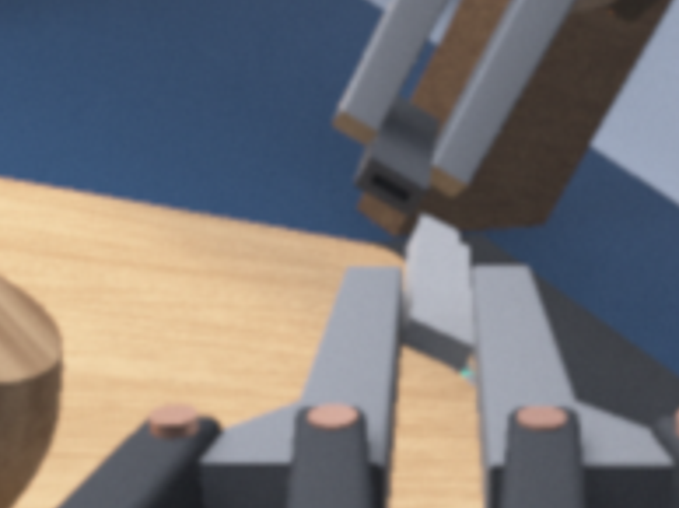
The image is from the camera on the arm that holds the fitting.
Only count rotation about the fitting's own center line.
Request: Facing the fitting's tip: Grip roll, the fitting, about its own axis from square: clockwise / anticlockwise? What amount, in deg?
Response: Anticlockwise, 26°
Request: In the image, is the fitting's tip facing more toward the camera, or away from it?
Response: Away
